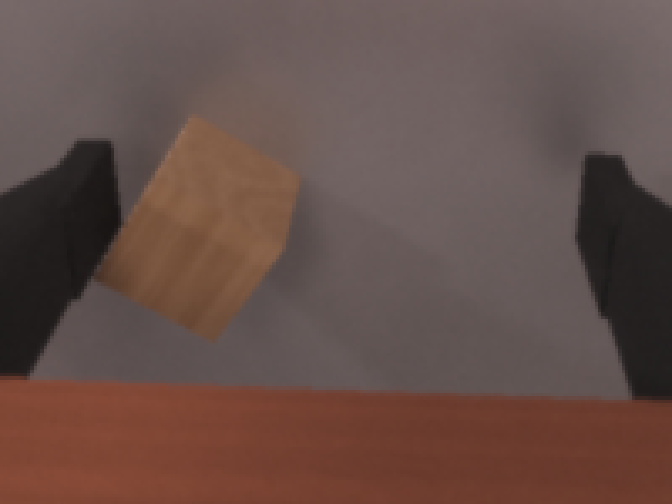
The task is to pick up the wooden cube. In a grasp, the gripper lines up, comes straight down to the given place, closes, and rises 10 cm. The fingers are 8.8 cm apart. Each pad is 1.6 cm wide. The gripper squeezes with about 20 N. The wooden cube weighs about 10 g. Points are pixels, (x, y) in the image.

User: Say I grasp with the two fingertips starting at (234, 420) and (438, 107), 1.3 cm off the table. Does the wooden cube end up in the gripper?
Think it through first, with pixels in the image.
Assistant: Way in: clear.
Between the pads: nothing. They close 0.5 cm to the side of it.
Answer: No
